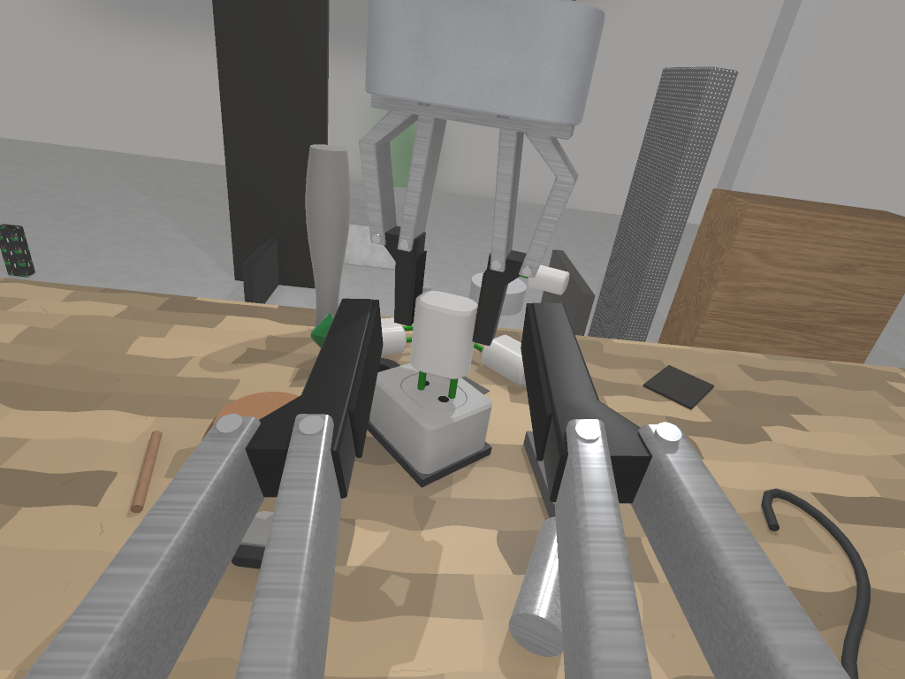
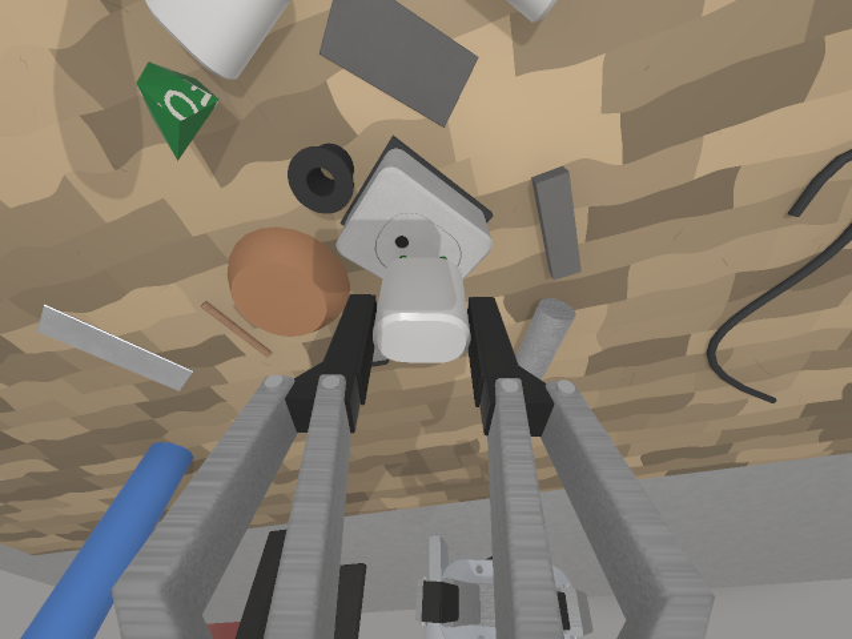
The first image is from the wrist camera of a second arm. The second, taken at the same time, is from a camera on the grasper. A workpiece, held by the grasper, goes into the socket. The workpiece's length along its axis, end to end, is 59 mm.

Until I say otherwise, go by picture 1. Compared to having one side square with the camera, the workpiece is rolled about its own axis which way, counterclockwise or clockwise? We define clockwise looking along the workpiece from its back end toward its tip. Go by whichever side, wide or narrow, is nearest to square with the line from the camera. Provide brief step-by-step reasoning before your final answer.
Across its tip, its midline runs from [417, 387] to [455, 398]
Square to the camera, that would run from [416, 390] to [455, 395]
So it's rolled about 14° clockwise
Answer: clockwise

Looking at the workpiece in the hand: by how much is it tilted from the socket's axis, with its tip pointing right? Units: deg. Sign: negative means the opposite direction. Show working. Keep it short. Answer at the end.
Tip at [436, 393]
50 mm back along its center line: [446, 316]
If it were straight, that would be at [446, 316]
The difference has a component of 0.0 px right
At about 1.85 px/mm, that's 0.0 / 1.85 = 0.0 mm
Its back end leans asin(0.0 / 50) = 0° that way
Answer: 0

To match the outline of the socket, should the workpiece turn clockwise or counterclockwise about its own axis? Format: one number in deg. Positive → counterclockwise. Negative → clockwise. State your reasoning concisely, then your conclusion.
Across its tip, its midline runs from [417, 387] to [455, 398]
Matched to the socket, that would run from [424, 383] to [448, 403]
So it's rolled about 35° counterclockwise
Answer: -35

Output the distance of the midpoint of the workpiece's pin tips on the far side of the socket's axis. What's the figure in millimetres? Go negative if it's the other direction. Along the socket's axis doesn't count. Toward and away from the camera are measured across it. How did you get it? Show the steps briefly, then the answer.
Picture 1: tip at [436, 393], socket at [433, 390]
Picture 2: tip at [423, 259], socket at [418, 252]
Let g be the gap along the axis, d the offset away from picture 1's camera, and s the offset to the right in picture 1
s ≈ 1.7 mm
In picture 1 it looks -1.0 mm out along the axis: 0.83 g + 0.56 d = -1.0
In picture 2 it looks 2.9 mm out along the axis: 0.47 g - 0.85 d - 0.23 s = 2.9
Solving: g = 1.0 mm, d = -3.3 mm
Answer: -3.3

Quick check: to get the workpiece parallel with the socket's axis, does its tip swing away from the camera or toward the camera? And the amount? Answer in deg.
0°
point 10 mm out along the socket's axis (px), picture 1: [435, 376]
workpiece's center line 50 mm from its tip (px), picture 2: [421, 325]
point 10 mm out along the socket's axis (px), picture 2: [417, 263]
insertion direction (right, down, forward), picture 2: [0.00, -0.63, 0.78]
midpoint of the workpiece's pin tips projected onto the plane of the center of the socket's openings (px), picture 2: [423, 258]
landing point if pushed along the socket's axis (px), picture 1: [436, 394]
